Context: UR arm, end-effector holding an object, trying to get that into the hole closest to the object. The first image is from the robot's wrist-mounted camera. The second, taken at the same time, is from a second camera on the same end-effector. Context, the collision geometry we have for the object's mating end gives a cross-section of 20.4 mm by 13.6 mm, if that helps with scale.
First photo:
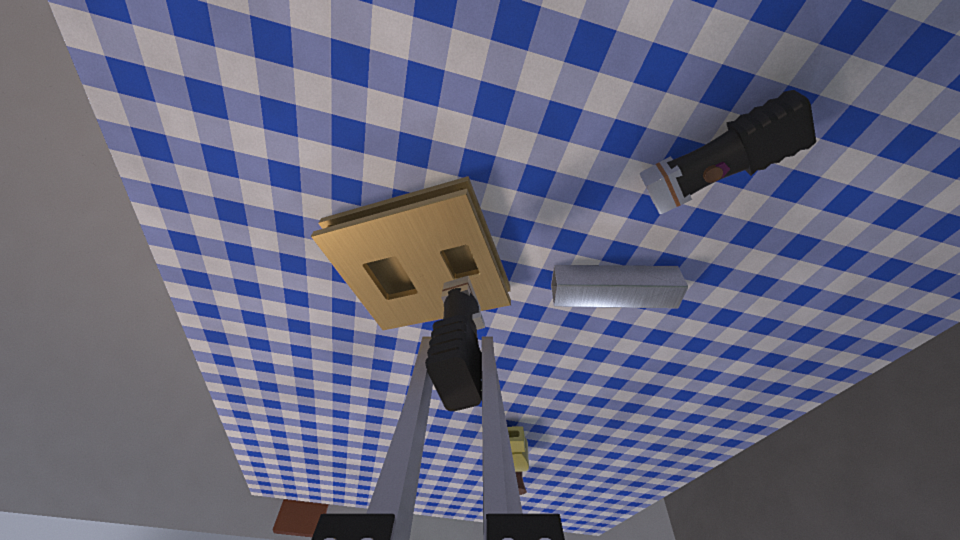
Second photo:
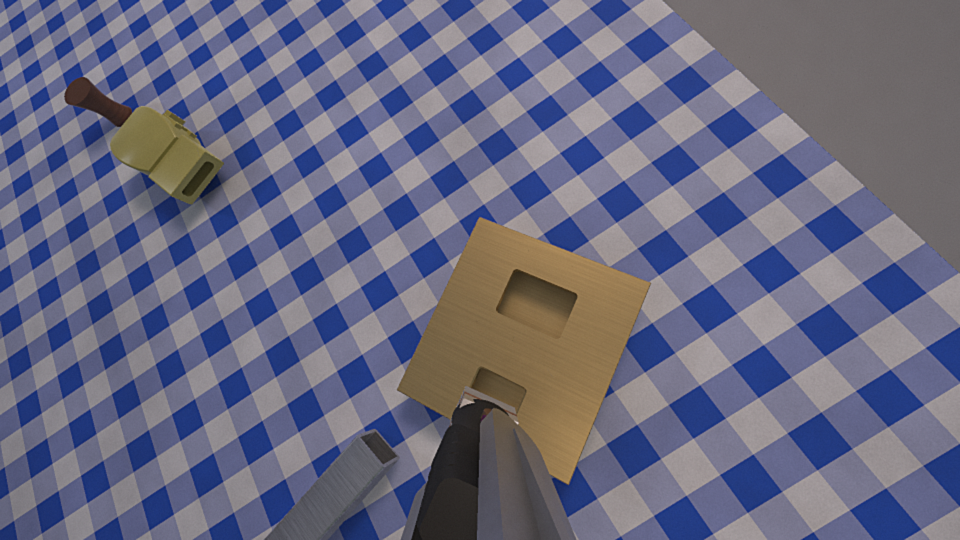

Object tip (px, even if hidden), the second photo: [482, 412]
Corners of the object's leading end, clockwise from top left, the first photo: [444, 282], [468, 275], [479, 306], [457, 312]
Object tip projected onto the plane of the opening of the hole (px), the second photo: [494, 404]
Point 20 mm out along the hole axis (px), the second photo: [487, 398]
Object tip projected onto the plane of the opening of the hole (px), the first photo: [465, 259]
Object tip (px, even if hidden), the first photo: [462, 294]
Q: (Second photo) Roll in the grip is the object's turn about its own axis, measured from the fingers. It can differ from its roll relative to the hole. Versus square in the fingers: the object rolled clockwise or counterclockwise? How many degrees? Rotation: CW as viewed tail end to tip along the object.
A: 18 degrees counterclockwise
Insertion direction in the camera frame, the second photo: [0.19, 0.22, 0.96]
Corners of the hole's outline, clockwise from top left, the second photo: [479, 367], [525, 389], [510, 424], [464, 400]
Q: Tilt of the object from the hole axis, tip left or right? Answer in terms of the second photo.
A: Left
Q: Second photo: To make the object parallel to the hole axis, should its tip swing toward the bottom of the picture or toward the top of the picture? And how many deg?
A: 12 degrees down
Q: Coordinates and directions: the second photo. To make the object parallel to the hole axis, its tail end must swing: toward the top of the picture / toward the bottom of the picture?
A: Up
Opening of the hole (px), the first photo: [460, 263]
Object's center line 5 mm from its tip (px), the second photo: [482, 416]
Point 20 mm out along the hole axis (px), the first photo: [458, 286]
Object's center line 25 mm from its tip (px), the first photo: [460, 320]
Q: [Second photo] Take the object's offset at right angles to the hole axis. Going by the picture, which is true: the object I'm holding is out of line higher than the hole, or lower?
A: lower
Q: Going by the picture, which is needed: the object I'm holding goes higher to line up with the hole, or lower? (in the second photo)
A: higher
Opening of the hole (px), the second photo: [495, 395]
